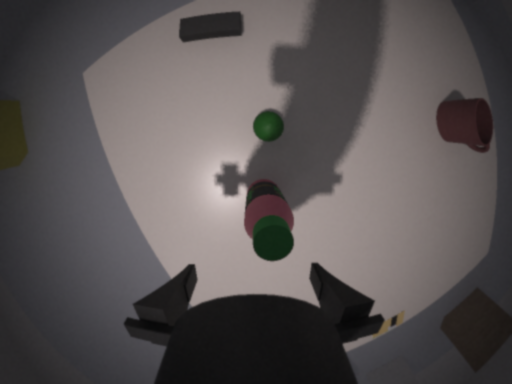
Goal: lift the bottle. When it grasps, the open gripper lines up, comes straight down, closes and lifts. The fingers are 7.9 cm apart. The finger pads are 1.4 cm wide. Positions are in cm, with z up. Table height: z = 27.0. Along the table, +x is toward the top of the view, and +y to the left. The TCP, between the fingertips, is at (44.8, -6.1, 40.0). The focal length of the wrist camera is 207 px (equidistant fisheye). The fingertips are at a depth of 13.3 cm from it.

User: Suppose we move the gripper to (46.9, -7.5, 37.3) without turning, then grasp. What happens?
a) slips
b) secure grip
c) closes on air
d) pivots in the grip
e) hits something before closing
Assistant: b
